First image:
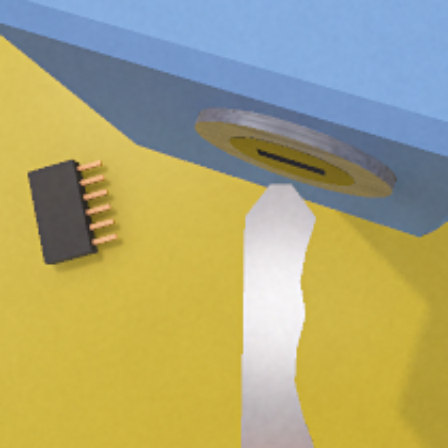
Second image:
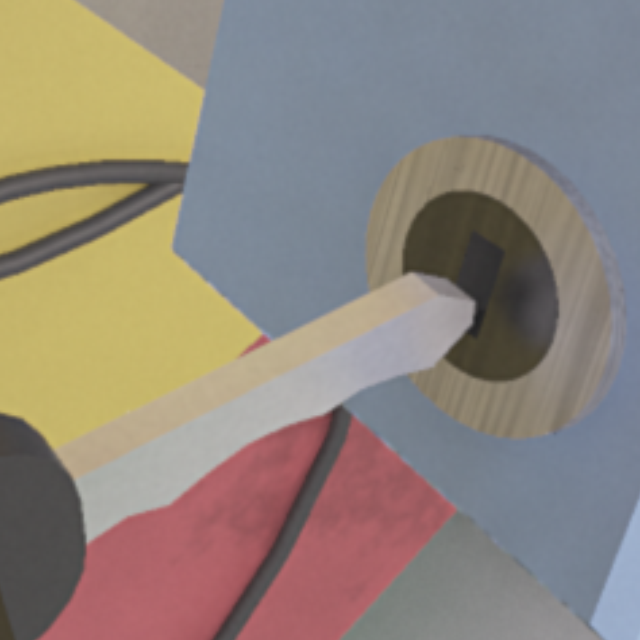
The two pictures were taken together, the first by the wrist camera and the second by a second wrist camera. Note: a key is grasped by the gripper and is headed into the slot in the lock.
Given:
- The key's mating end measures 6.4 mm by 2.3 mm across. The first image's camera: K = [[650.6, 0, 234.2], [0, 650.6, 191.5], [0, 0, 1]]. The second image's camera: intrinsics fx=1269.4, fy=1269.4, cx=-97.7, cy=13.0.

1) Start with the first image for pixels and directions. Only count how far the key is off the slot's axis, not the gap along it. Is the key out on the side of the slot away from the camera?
No
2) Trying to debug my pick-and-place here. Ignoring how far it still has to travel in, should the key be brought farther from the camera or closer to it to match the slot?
Farther
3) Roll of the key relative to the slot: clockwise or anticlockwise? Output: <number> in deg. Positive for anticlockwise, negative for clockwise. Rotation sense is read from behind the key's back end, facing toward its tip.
-5
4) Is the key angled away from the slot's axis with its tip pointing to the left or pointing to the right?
Left
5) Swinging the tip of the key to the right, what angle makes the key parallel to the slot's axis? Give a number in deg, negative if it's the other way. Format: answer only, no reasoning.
18
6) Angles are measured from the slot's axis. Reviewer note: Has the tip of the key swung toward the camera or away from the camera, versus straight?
The tip has swung 2° away from the camera.
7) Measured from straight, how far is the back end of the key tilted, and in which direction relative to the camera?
2°, toward the camera
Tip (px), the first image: (280, 186)
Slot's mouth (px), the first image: (291, 161)
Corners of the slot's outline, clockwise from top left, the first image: (256, 148), (325, 169), (325, 175), (259, 154)
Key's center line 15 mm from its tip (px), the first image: (279, 354)
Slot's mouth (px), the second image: (475, 284)
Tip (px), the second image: (459, 301)
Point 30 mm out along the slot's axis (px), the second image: (82, 356)
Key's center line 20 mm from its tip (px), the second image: (195, 435)
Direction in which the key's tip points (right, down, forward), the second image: [0.90, -0.34, 0.27]
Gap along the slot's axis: 3 mm
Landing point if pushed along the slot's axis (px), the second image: (490, 295)
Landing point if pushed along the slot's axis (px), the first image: (290, 159)
